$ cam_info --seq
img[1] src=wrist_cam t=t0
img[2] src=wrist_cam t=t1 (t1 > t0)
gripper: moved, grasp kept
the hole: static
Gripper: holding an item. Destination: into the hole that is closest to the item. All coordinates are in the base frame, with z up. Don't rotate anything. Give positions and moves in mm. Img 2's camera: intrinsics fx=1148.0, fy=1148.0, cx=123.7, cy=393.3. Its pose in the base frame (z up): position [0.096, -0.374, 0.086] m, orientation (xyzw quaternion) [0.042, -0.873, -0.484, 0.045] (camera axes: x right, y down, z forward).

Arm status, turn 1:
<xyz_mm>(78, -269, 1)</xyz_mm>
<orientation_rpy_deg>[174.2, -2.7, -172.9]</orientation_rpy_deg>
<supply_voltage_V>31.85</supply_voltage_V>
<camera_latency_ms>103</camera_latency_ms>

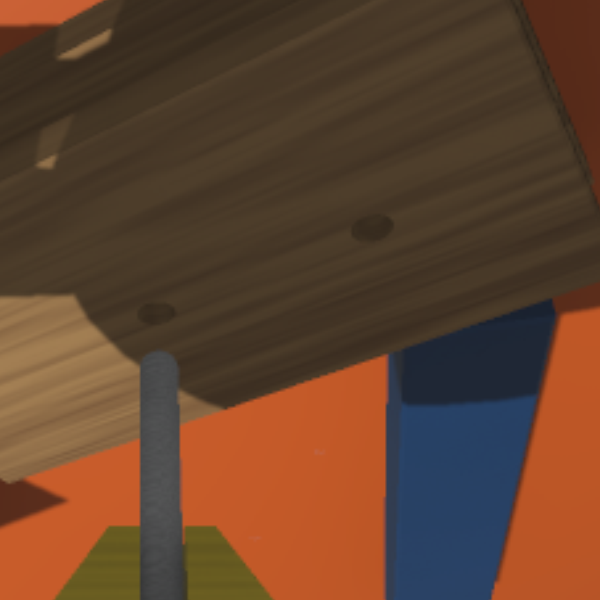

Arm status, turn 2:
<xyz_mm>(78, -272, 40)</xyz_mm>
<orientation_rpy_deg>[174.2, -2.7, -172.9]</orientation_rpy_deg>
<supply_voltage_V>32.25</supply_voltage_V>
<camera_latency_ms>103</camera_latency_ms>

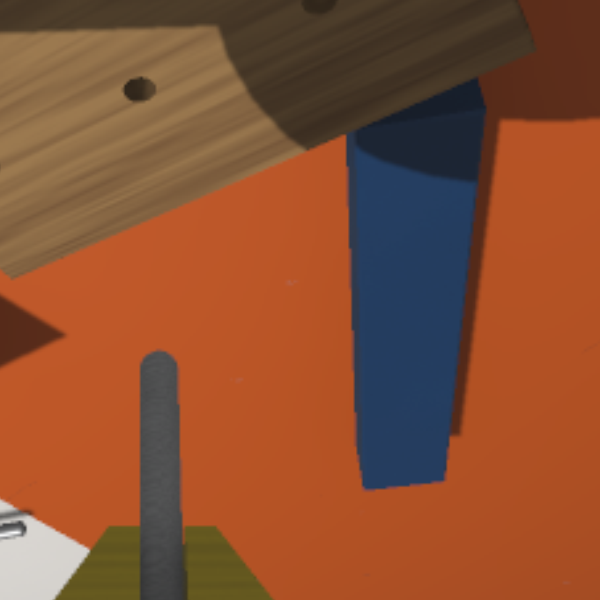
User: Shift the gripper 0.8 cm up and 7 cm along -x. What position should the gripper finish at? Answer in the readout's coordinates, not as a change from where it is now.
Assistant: (8, -272, 48)
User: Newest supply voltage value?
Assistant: 32.25 V
